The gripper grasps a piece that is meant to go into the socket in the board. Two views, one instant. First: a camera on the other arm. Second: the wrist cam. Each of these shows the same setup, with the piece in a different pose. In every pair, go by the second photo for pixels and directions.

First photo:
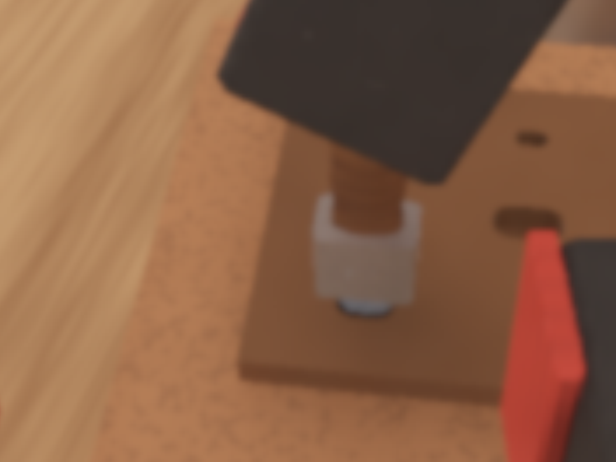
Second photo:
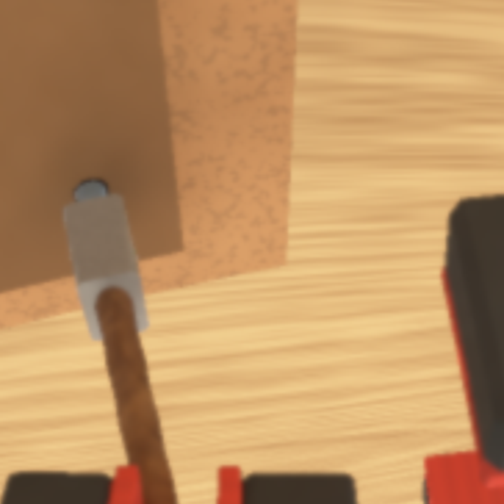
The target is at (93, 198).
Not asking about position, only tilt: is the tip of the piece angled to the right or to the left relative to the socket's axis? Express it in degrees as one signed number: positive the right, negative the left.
0
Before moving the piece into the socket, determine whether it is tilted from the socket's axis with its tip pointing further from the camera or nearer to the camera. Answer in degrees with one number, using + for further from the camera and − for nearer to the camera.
0
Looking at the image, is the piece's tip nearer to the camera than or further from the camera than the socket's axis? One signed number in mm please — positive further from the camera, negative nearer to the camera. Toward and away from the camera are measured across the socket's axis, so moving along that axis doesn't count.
-0.1
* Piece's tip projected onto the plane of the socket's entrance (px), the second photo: (92, 197)

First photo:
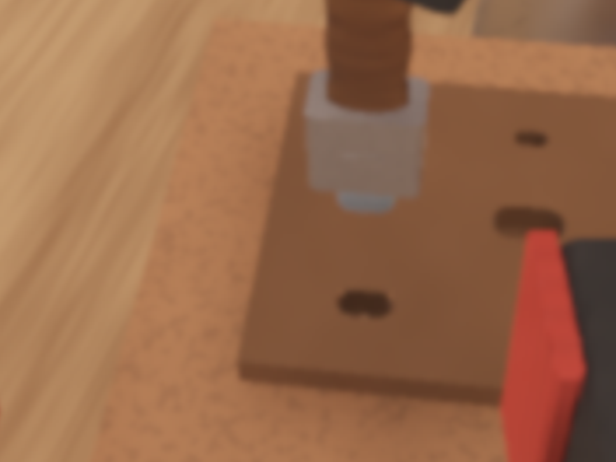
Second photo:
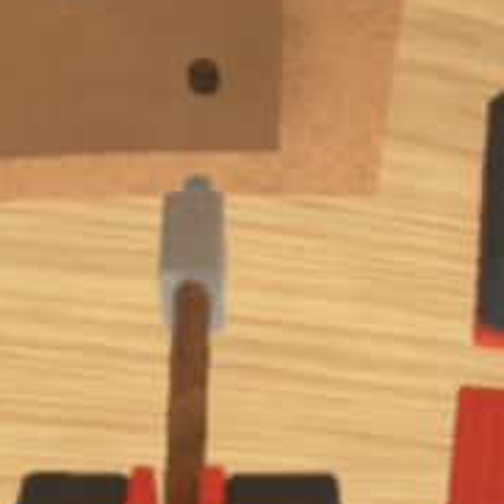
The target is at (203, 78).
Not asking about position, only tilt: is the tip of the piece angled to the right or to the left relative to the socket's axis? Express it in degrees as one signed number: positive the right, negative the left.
0
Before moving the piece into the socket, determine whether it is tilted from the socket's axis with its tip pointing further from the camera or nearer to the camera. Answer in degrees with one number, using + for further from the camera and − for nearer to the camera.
0
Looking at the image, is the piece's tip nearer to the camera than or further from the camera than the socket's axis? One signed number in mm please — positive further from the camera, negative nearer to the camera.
0.0
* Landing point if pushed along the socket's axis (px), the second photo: (203, 78)

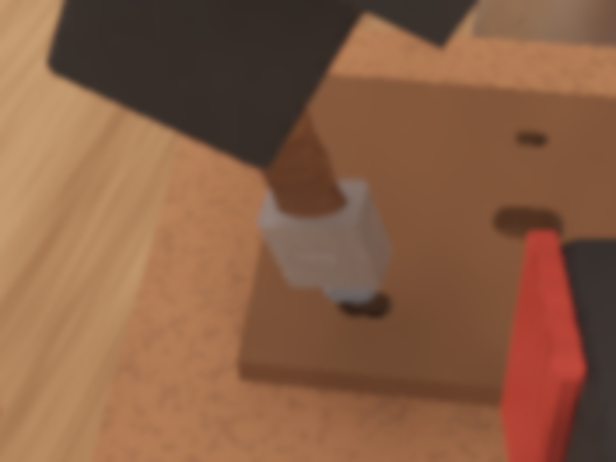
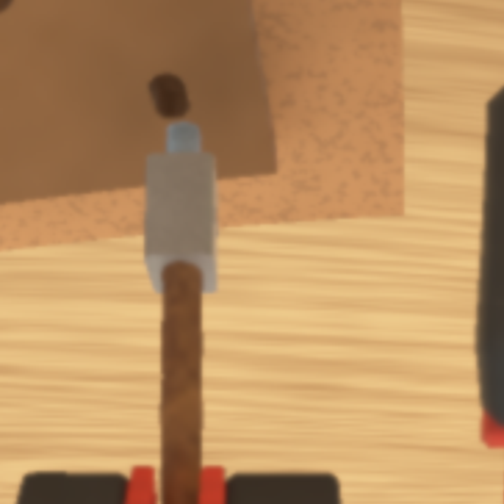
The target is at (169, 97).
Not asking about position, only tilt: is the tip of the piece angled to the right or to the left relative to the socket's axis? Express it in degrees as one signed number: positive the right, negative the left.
-3
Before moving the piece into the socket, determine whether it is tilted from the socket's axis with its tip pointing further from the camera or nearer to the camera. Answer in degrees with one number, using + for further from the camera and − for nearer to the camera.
-16
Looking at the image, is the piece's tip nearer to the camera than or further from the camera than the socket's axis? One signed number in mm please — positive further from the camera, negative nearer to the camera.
1.0
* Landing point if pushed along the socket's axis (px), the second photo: (186, 105)

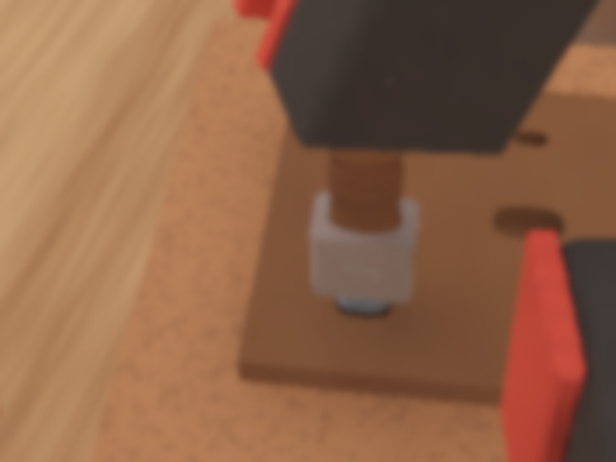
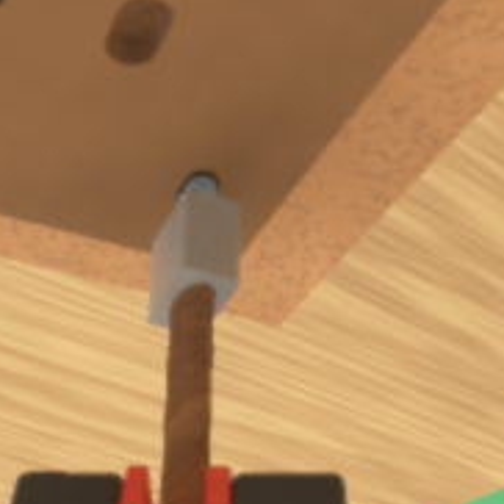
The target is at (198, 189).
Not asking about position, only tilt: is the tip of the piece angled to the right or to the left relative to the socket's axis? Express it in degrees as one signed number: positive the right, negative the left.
0
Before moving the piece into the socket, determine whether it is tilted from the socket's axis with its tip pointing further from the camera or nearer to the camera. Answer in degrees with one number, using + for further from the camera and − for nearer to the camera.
0
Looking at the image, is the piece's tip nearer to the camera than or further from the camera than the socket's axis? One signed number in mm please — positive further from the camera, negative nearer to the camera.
0.1
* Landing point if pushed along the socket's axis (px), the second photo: (197, 189)

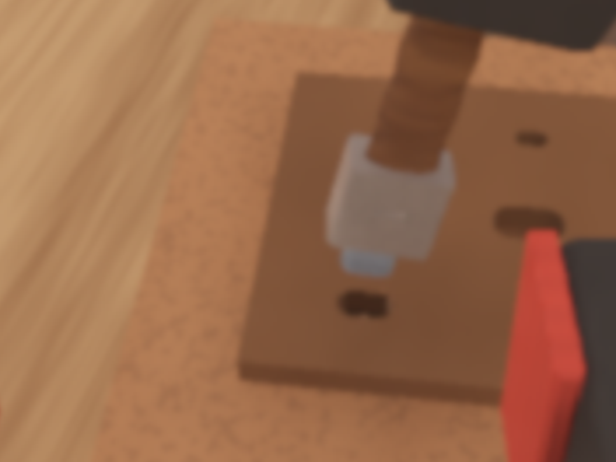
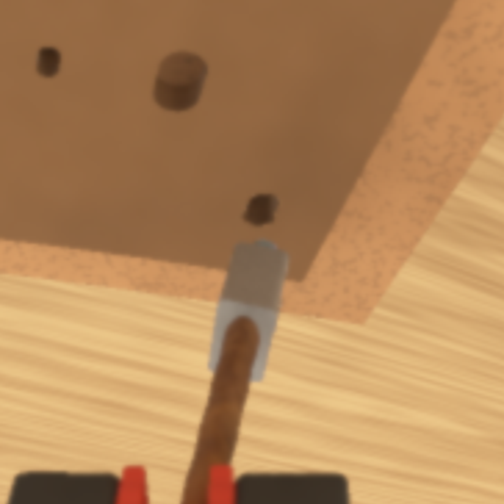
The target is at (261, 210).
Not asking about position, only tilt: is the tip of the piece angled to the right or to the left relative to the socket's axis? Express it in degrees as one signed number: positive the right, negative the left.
9
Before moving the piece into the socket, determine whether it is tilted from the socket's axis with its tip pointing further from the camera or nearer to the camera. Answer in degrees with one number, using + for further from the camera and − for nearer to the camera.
15
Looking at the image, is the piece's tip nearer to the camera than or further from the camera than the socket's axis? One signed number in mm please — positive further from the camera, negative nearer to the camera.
-0.1
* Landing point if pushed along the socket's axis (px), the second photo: (262, 210)

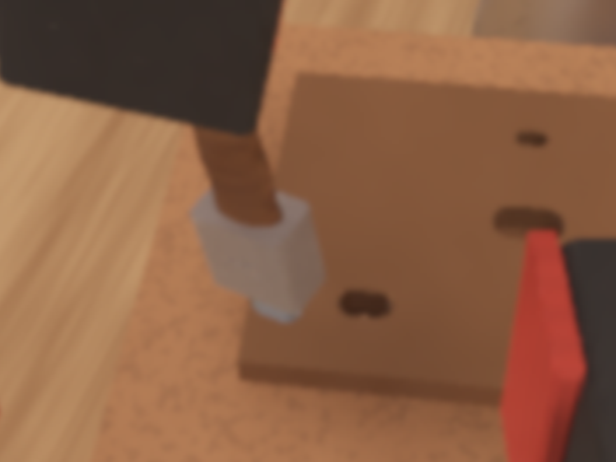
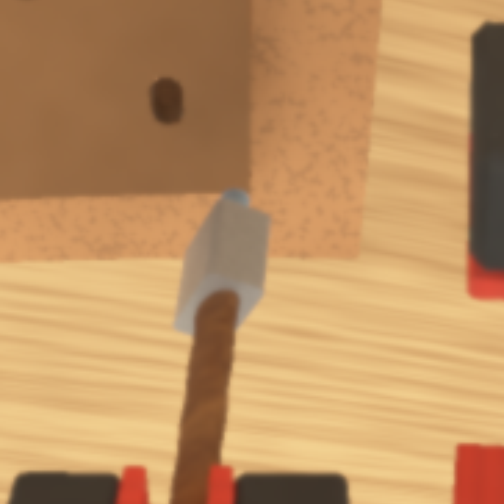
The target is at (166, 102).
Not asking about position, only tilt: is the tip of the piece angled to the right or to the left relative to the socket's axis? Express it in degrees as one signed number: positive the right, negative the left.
3
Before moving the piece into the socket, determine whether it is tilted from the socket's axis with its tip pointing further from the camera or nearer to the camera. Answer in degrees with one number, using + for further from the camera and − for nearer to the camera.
-9
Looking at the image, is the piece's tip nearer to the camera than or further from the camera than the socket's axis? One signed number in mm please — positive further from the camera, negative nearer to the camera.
8.4
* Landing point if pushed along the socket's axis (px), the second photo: (232, 161)
